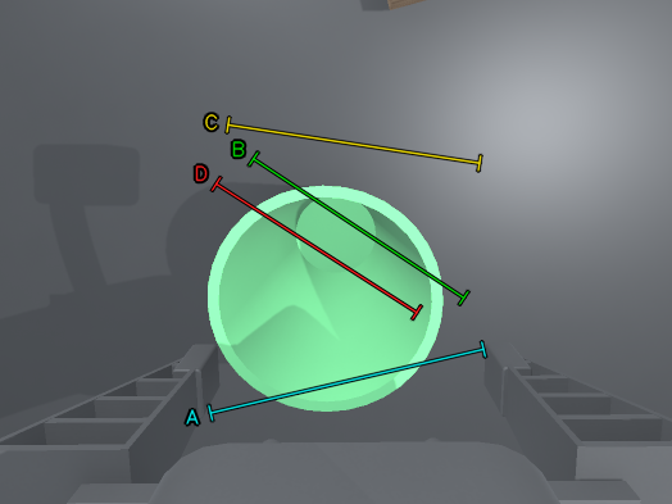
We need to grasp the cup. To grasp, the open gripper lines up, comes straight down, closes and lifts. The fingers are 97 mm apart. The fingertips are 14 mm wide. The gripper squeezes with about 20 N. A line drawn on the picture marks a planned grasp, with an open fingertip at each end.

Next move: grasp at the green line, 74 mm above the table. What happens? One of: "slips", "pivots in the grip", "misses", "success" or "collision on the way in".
success
